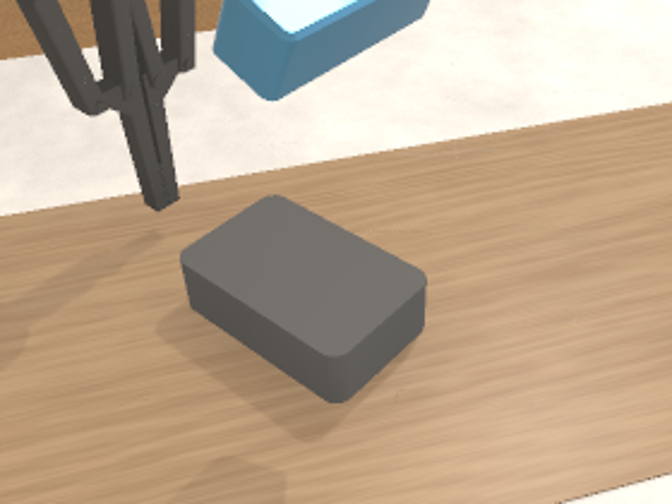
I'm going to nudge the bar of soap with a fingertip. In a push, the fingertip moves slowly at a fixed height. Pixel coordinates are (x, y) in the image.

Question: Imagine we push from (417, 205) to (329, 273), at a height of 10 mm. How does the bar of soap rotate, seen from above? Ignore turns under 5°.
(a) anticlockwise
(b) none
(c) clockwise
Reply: b
